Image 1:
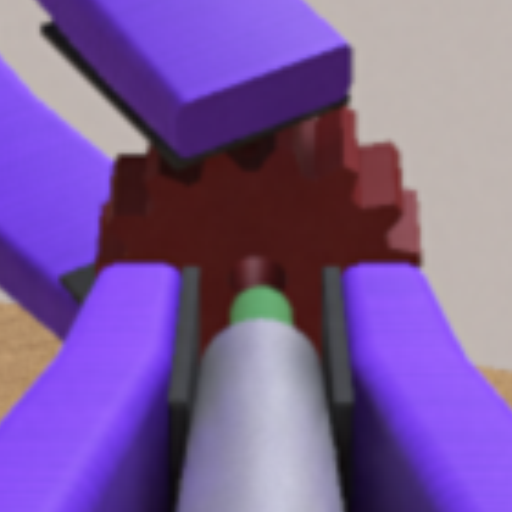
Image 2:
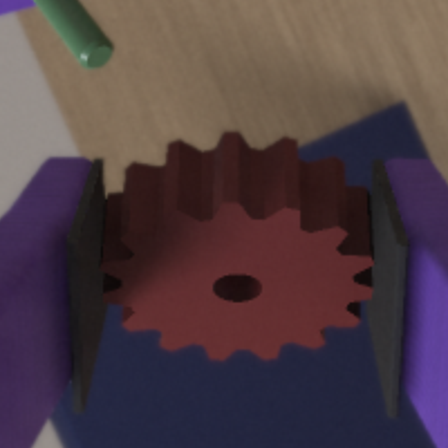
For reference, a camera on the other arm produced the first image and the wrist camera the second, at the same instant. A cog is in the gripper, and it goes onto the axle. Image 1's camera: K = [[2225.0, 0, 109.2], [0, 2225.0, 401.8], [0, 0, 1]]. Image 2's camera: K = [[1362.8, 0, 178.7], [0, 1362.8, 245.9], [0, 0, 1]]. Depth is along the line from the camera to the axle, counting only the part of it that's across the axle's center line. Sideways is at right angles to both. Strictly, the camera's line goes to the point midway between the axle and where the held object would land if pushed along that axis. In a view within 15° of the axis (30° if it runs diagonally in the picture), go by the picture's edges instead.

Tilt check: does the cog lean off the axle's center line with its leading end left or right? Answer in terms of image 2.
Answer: Right

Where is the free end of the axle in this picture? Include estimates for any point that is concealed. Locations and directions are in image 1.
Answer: (260, 316)

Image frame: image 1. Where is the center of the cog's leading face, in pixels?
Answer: (257, 279)

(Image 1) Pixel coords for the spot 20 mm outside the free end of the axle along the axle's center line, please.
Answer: (260, 287)

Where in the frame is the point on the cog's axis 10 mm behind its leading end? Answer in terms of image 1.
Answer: (258, 226)

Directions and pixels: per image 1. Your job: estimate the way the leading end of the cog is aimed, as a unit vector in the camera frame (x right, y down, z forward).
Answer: [-0.06, 0.68, -0.73]

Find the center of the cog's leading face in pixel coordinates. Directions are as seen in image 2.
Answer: (238, 219)

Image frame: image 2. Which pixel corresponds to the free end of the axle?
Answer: (99, 57)

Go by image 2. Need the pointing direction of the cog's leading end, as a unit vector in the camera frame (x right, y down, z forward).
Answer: [0.03, -0.81, 0.59]

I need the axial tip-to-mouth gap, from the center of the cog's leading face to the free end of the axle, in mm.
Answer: 38.5

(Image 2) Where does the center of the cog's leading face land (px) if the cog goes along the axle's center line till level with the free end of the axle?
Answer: (109, 51)

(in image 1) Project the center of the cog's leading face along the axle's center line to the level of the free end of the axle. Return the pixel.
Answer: (257, 334)

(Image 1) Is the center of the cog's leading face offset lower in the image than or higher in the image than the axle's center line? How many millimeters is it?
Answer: 1.8 mm lower

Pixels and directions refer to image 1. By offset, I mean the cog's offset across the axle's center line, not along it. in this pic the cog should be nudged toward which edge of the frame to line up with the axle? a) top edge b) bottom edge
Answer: a
